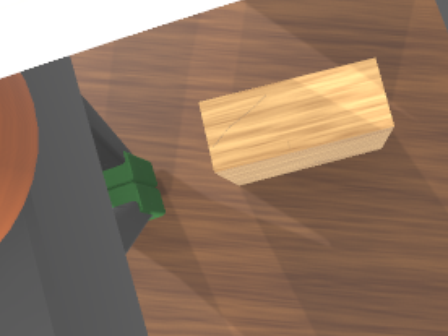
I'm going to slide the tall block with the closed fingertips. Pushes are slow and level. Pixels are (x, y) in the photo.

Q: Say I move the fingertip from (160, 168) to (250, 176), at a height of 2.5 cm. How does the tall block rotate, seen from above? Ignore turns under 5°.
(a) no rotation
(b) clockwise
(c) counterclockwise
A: c
